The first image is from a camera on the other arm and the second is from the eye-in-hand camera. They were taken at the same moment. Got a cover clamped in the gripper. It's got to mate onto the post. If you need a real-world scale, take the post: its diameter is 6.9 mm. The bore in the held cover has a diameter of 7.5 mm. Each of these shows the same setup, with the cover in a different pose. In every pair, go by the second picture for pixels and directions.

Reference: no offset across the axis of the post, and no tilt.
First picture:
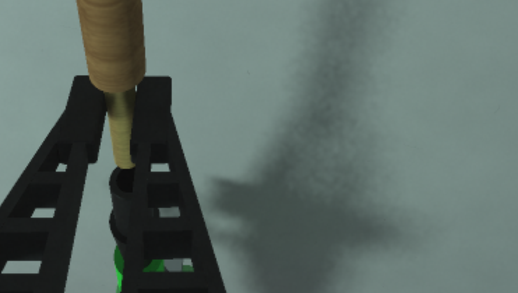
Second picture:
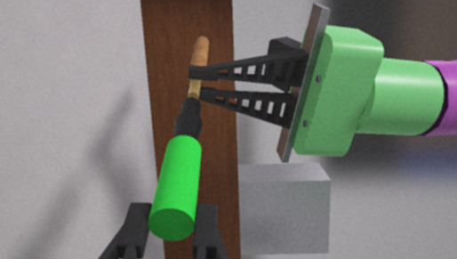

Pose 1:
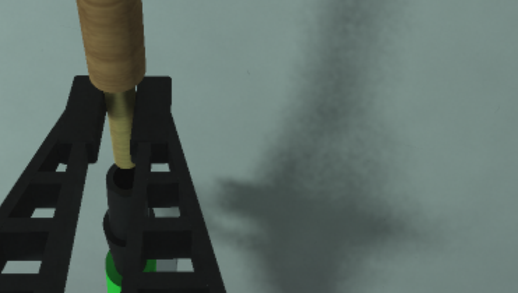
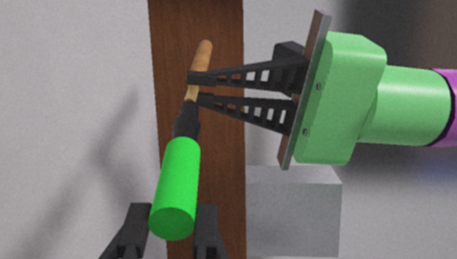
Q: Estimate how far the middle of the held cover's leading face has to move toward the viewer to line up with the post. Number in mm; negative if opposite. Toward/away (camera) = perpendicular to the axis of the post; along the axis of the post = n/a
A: -0.6
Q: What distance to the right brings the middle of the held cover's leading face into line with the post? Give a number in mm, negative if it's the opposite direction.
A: -1.2
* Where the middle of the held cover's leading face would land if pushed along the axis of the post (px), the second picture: (191, 103)
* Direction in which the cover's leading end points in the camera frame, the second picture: [-0.05, -0.49, 0.87]

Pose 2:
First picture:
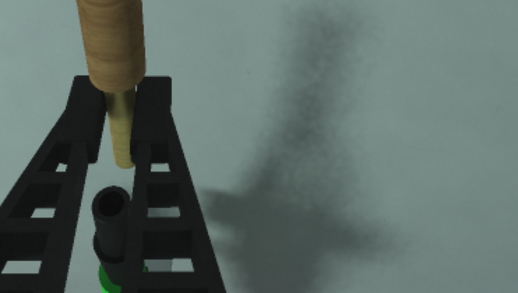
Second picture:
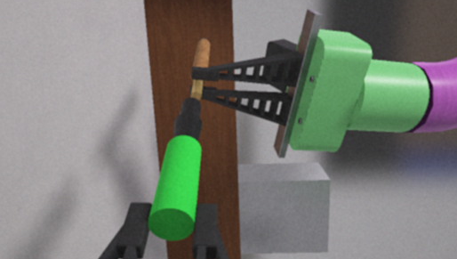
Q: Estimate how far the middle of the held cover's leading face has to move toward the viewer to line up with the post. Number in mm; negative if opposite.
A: -6.5
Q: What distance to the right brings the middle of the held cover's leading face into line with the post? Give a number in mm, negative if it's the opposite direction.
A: 1.7
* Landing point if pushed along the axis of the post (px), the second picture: (194, 87)
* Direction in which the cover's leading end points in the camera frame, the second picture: [-0.04, -0.51, 0.86]

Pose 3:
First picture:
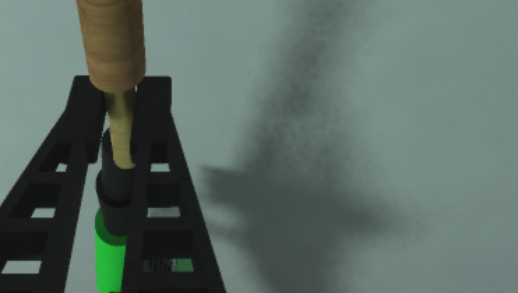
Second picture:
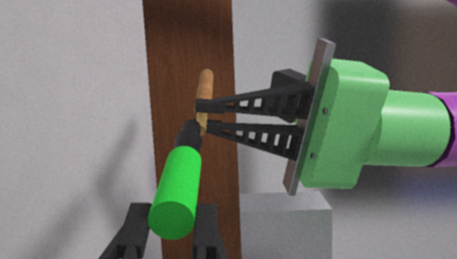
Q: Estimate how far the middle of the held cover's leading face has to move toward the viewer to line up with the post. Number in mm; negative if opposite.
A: -1.5
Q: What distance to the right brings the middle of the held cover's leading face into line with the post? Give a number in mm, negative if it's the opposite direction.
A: 5.3
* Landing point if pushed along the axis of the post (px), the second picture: (191, 127)
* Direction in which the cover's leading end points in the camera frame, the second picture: [-0.04, -0.36, 0.93]

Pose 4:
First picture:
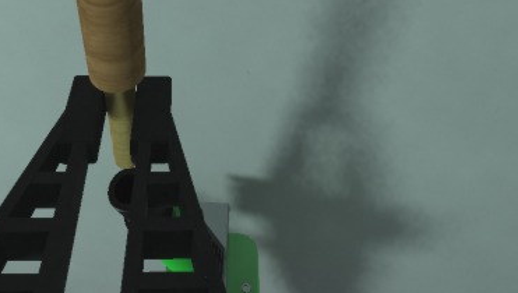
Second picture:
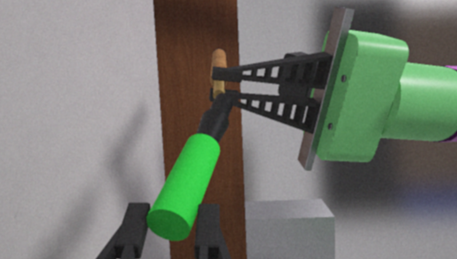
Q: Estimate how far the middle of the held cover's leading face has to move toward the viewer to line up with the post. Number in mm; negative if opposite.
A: 0.3
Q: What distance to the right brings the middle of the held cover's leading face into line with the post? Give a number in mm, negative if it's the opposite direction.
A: -3.2
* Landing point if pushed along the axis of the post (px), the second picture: (224, 95)
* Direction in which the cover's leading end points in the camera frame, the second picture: [0.19, -0.54, 0.82]

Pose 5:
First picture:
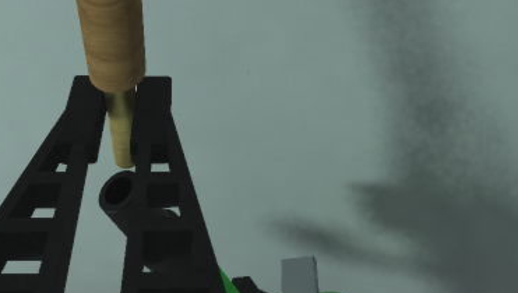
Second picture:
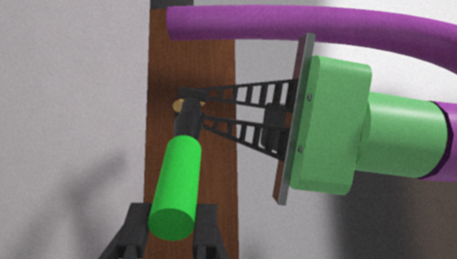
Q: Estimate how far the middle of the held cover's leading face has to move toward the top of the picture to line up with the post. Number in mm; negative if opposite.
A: -0.4
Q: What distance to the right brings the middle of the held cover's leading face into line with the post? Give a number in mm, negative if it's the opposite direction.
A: -7.9
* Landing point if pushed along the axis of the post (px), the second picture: (192, 105)
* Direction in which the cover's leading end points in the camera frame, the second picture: [-0.04, -0.51, 0.86]
